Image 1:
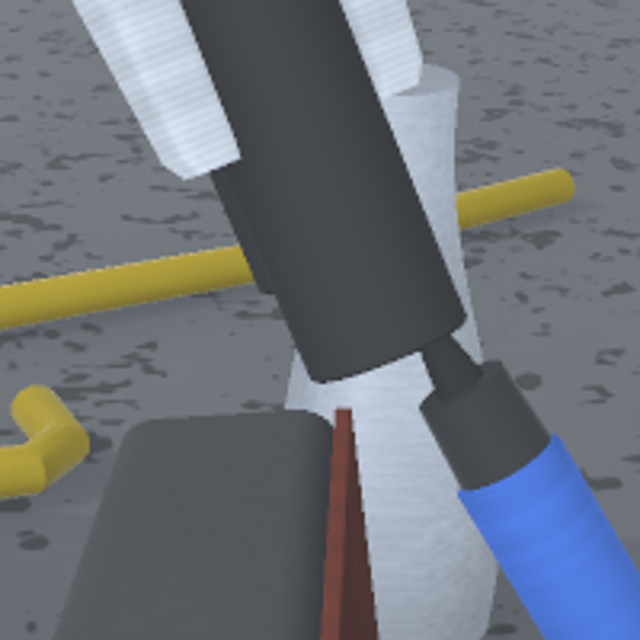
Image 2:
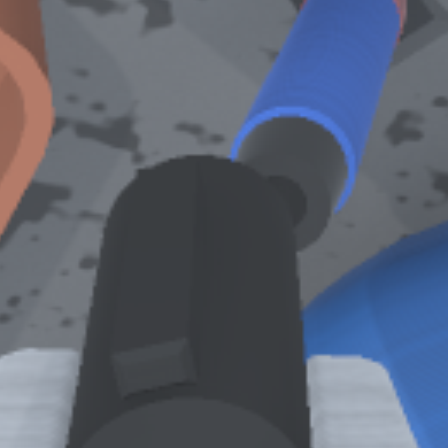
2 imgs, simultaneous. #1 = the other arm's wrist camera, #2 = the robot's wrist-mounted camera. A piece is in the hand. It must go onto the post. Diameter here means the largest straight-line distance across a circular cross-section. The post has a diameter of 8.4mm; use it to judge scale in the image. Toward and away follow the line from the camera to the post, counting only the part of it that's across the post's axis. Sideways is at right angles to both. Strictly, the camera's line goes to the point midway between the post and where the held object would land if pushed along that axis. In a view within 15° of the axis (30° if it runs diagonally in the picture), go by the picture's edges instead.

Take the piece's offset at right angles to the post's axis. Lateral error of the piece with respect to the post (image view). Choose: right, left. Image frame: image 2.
Left

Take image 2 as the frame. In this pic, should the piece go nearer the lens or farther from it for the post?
Nearer

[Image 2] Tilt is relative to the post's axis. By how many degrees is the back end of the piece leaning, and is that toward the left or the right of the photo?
9°, toward the right.

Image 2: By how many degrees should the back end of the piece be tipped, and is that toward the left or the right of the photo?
9°, toward the left.
